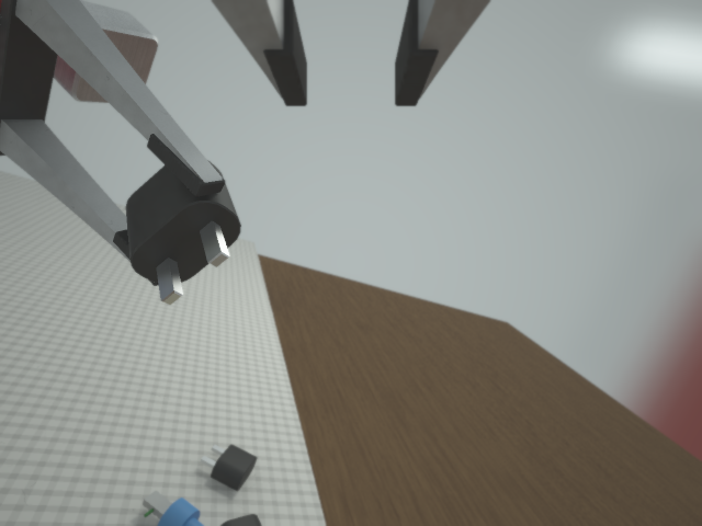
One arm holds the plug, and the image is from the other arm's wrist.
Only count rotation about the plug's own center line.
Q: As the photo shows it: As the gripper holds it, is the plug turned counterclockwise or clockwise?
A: clockwise
